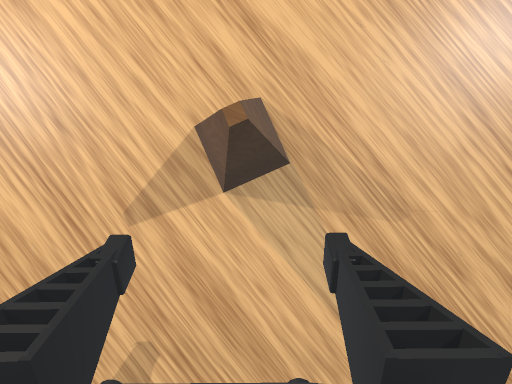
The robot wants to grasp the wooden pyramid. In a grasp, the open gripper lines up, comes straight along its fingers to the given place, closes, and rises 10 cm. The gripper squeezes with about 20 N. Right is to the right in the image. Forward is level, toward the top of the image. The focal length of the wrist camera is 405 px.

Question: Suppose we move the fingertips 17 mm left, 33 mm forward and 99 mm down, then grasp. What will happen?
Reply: A finger catches its edge, and pushes it aside.

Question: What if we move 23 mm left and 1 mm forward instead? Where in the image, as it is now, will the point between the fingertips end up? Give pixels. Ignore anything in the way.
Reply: [159, 248]

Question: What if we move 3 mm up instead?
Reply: [228, 250]

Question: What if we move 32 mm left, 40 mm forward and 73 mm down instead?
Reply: [178, 159]

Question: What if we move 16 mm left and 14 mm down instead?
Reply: [188, 246]

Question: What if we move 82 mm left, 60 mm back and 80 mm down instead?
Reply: [84, 348]

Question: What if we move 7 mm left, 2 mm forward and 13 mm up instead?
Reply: [203, 246]

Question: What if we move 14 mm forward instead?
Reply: [229, 209]

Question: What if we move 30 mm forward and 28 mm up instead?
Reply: [221, 150]
